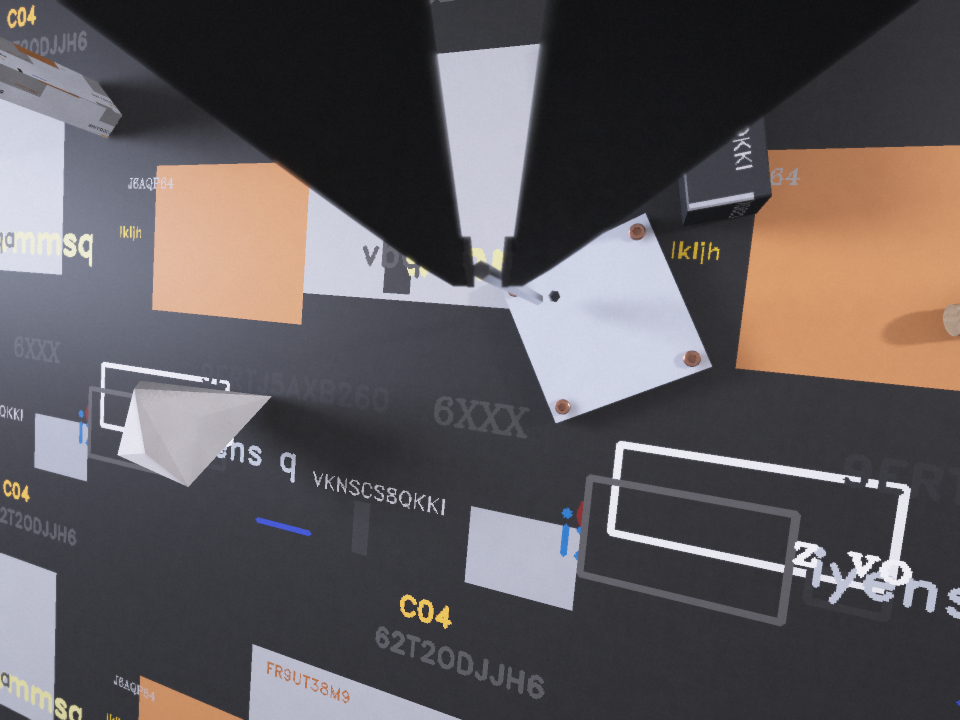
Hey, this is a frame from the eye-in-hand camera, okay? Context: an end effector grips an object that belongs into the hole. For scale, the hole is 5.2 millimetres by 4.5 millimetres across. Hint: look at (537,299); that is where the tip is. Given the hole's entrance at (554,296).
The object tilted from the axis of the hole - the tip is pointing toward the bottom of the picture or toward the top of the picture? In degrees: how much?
0.9° down
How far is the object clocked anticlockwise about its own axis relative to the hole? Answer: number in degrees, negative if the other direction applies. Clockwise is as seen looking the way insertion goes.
-21.3
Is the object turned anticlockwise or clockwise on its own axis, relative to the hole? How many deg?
21.3° clockwise
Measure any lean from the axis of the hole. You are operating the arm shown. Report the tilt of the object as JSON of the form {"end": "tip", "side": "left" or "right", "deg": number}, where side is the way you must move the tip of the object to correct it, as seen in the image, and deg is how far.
{"end": "tip", "side": "right", "deg": 2.2}
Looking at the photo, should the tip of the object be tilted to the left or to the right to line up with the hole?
To the right.
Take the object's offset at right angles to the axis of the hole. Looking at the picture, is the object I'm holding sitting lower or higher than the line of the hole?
lower
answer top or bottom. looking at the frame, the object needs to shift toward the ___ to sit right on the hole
top
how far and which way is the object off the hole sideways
4.7 mm left
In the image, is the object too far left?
Yes
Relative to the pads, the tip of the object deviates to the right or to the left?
Right
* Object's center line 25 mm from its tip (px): (525,292)
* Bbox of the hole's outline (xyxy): [548, 290, 560, 301]
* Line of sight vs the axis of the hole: 11.6°
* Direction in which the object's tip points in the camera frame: [0.28, -0.03, 0.96]
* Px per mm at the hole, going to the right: 2.4
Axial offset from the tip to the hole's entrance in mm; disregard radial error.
Hard to tell from nearly end-on: about 0 to 20 mm. A side view would help.
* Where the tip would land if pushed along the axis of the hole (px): (542,301)
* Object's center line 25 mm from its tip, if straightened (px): (522,293)
